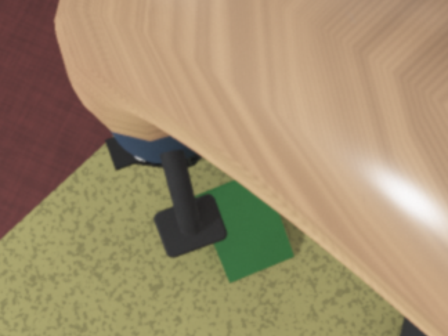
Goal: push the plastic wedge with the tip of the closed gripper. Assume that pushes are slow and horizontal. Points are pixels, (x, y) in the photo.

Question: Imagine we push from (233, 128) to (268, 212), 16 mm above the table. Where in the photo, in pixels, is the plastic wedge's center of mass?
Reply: (241, 217)

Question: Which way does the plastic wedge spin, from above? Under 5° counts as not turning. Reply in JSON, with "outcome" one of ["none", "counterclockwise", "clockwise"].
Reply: {"outcome": "clockwise"}
